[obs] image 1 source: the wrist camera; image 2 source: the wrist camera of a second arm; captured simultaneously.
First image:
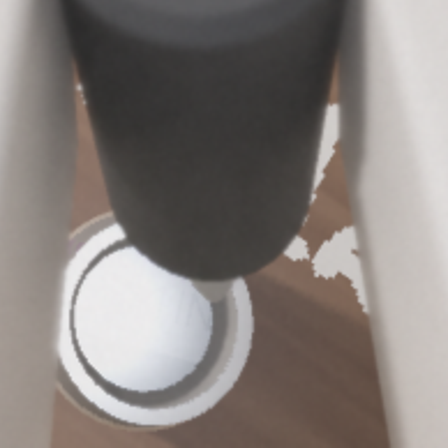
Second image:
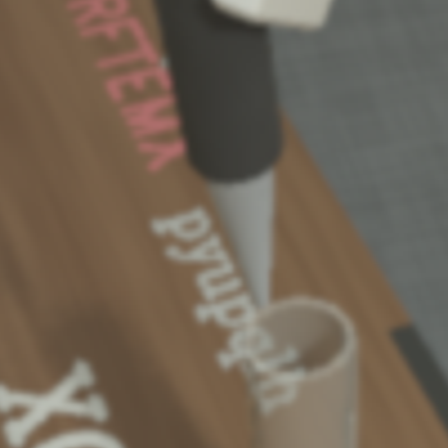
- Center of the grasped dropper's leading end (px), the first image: (213, 289)
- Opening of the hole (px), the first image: (153, 319)
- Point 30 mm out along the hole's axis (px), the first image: (165, 321)
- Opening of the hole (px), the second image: (298, 338)
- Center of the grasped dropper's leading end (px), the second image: (261, 302)
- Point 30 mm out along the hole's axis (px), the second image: (291, 195)
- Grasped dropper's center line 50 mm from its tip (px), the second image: (224, 87)
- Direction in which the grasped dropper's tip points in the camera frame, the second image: [0.08, 0.51, 0.86]
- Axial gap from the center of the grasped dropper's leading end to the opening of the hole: 7 mm
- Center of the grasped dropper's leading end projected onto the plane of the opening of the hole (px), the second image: (263, 336)
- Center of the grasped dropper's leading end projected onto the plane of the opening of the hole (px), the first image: (208, 290)
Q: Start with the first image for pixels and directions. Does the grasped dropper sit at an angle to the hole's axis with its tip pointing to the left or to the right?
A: Right
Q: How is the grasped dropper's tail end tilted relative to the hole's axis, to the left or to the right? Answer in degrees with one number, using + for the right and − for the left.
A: -4
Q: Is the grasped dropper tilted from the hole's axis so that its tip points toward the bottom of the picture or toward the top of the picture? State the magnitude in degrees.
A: Down, 10 degrees
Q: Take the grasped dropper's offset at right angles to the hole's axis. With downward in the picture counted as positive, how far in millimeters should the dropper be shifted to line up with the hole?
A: +3 mm
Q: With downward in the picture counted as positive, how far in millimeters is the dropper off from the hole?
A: -3 mm
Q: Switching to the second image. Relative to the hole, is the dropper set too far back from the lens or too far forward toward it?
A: Too far back from the lens, 1 mm.
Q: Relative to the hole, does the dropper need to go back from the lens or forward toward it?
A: Forward toward the lens, 1 mm.
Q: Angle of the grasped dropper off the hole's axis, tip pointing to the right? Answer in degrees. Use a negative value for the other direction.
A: 3
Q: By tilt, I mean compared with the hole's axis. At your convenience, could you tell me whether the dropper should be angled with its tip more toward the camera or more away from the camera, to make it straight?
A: Toward
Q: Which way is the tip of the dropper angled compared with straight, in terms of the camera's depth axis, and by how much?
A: Away from the camera, 10°
